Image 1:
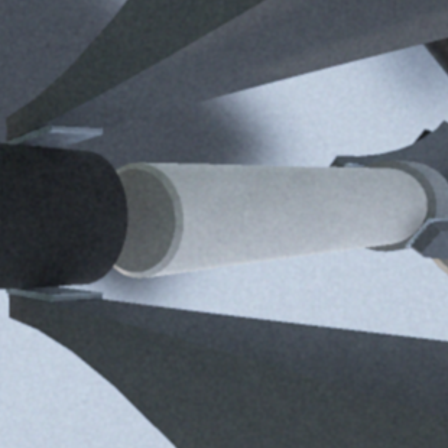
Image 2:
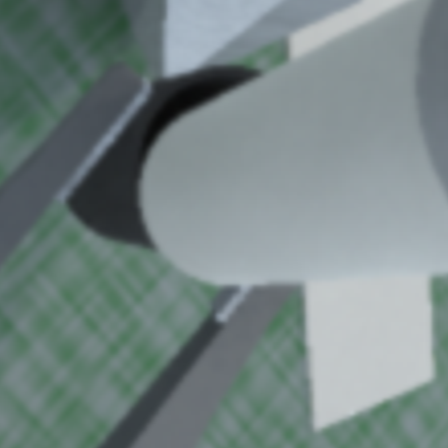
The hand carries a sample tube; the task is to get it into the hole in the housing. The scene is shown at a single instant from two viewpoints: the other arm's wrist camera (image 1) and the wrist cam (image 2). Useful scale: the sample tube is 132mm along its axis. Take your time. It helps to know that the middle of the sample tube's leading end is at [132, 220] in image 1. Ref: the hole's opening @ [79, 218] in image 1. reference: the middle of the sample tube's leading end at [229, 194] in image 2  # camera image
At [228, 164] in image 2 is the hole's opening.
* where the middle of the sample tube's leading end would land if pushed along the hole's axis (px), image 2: [212, 193]
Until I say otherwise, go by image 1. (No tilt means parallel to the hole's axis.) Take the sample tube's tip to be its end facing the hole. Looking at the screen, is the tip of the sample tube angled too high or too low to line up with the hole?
Too low
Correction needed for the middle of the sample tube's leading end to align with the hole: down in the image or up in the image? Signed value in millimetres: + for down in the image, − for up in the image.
0
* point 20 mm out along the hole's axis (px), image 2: [264, 163]
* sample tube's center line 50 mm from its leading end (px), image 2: [335, 165]
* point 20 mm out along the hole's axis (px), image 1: [147, 219]
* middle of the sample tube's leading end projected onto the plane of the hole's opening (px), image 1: [94, 220]
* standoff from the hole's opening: 11 mm
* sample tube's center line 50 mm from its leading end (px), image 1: [264, 213]
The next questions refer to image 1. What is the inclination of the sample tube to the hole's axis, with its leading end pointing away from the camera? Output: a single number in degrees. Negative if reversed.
-3.3
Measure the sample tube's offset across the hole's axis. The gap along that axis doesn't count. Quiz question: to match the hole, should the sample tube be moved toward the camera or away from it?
Away from it
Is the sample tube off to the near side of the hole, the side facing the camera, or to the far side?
near
